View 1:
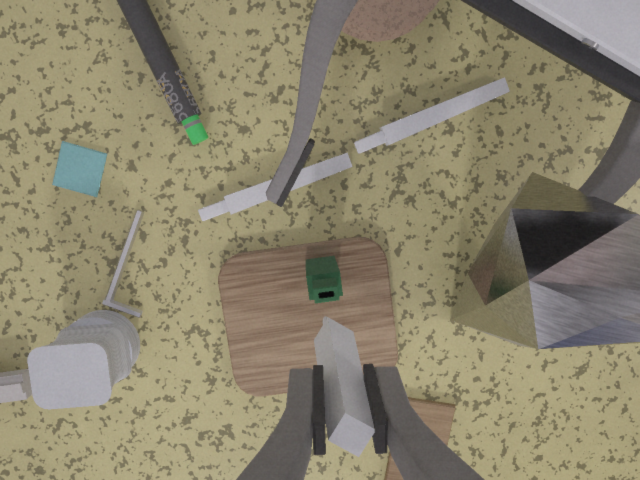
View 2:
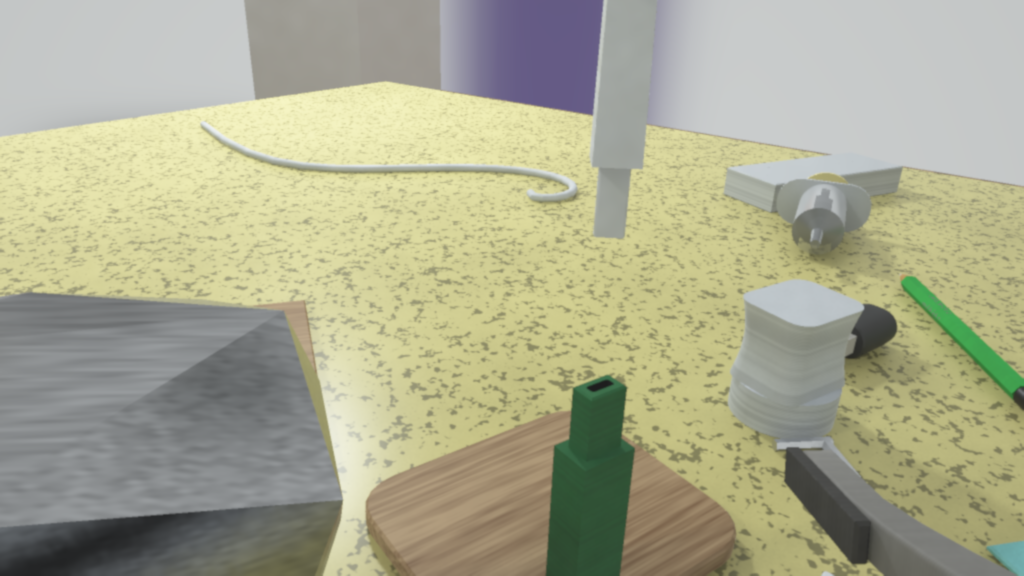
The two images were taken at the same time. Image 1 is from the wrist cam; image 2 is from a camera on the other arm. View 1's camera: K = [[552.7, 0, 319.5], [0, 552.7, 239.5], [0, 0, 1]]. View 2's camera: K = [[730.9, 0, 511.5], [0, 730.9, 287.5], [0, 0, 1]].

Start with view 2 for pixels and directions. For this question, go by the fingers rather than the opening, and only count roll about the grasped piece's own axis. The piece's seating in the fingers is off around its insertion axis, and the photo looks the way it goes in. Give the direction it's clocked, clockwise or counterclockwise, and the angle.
clockwise, 32°

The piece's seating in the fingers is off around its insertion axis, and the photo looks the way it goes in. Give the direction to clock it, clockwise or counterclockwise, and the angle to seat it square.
counterclockwise, 32°

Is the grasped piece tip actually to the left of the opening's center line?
yes

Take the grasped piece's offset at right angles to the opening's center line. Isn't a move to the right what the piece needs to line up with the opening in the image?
Yes

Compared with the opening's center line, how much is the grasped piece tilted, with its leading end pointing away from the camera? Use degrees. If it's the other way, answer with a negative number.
0

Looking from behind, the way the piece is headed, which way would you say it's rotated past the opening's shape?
Clockwise.

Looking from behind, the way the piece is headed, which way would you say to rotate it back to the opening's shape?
Counterclockwise.

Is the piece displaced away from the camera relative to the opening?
Yes

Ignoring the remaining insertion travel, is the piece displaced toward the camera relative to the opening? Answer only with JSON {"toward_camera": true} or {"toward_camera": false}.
{"toward_camera": false}
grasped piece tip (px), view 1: (331, 322)
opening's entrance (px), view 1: (326, 294)
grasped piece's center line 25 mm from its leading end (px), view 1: (336, 350)
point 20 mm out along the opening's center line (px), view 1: (329, 309)
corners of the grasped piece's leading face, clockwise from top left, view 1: (325, 315), (340, 324), (337, 329), (321, 320)
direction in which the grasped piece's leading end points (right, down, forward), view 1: [-0.03, -0.14, 0.99]
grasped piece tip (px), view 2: (608, 236)
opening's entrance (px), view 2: (600, 385)
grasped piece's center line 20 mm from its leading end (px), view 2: (619, 119)
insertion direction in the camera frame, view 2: [-0.03, 0.91, 0.41]
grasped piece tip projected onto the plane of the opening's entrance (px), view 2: (595, 382)
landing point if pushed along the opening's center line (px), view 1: (326, 298)
